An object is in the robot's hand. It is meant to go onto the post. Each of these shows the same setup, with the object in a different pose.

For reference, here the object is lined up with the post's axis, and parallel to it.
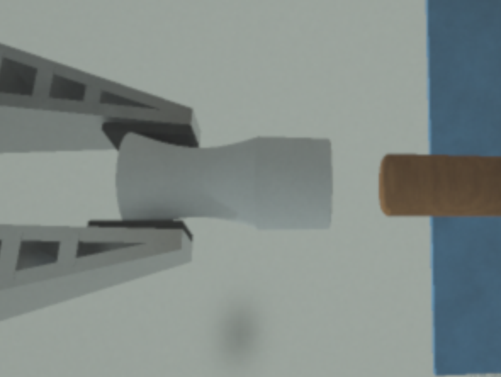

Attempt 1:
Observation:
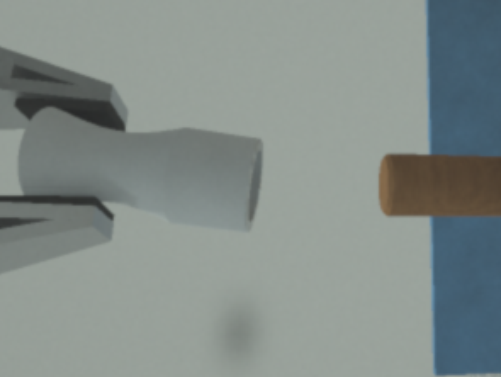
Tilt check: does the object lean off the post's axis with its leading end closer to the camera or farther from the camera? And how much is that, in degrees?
2.8° closer
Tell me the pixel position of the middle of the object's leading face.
(255, 186)

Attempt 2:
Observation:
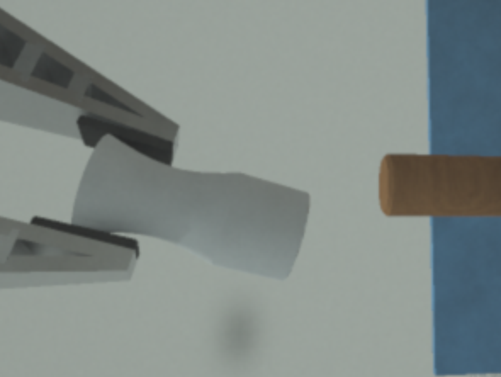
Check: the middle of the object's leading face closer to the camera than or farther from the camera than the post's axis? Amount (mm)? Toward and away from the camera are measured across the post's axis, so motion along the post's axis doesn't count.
0.6 mm farther
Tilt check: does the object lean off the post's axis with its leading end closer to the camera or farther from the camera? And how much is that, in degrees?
8.5° farther
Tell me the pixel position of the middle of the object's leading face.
(295, 236)

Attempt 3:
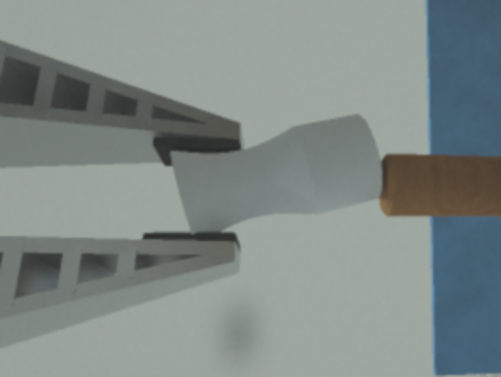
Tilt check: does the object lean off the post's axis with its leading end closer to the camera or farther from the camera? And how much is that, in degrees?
7.8° farther
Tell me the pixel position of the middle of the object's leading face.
(366, 157)

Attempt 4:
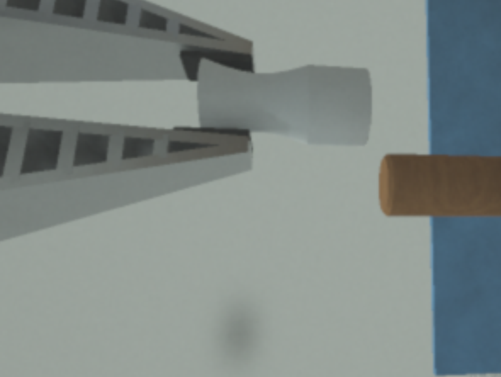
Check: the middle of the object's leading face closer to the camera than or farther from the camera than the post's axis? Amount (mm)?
21.9 mm farther
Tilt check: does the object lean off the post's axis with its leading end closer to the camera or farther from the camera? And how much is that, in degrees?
0.0°
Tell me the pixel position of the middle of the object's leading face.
(366, 108)

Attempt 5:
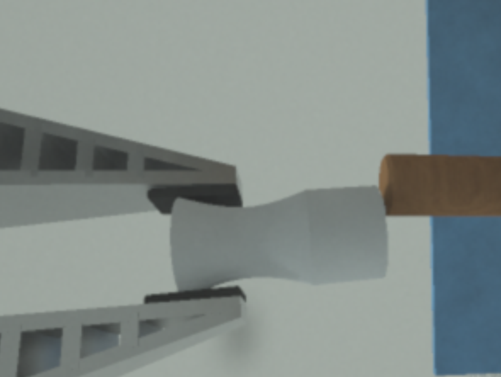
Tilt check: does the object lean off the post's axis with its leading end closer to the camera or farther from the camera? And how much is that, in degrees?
0.0°
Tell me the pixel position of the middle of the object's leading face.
(379, 231)
